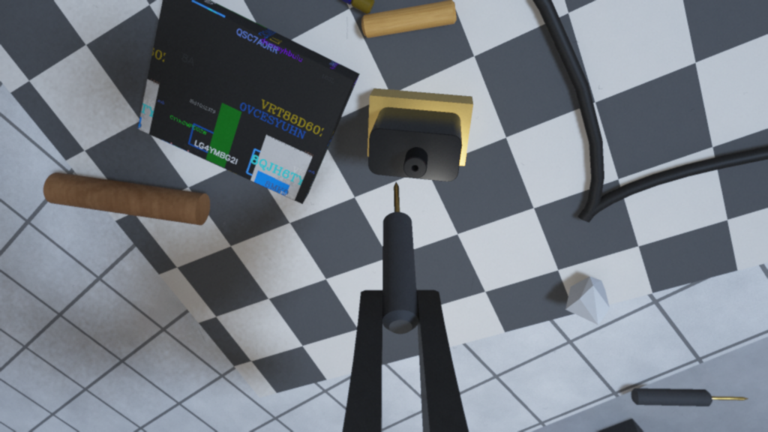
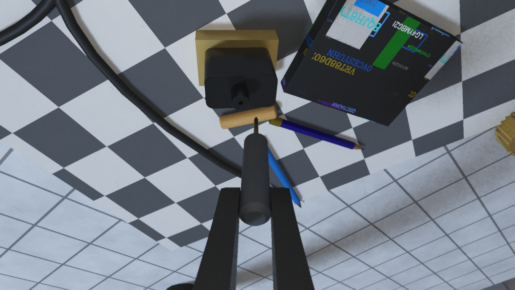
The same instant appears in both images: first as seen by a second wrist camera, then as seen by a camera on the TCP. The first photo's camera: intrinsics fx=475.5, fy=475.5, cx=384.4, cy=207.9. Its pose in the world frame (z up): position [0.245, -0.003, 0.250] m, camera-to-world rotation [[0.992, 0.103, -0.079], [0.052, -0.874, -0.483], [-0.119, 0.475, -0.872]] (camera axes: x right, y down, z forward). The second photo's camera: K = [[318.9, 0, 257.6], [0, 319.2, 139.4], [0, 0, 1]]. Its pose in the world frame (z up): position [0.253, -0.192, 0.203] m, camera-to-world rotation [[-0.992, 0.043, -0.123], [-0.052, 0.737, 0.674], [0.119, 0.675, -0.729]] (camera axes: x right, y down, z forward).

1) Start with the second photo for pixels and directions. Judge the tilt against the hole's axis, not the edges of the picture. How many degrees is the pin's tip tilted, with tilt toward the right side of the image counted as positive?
6°
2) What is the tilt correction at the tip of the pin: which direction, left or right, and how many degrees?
Left, 6°
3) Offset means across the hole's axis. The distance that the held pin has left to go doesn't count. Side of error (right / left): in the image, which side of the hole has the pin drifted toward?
Right
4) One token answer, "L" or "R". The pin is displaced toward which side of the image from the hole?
R
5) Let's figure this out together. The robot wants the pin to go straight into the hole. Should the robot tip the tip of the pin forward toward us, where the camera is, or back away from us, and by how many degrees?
Forward toward us, 12 degrees.
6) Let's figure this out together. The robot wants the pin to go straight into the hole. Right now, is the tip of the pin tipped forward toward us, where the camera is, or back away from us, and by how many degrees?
Back away from us, 12 degrees.
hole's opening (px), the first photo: [415, 168]
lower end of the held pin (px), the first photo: [396, 182]
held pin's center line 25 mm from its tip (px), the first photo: [397, 221]
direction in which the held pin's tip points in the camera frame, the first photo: [0.00, -0.64, 0.77]
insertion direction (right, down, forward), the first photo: [0.12, -0.48, 0.87]
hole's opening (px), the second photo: [240, 103]
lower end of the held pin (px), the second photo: [256, 116]
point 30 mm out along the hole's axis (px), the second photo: [245, 140]
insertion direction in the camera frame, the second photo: [-0.12, -0.67, 0.73]
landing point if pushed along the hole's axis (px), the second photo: [253, 101]
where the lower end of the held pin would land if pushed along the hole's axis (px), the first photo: [399, 168]
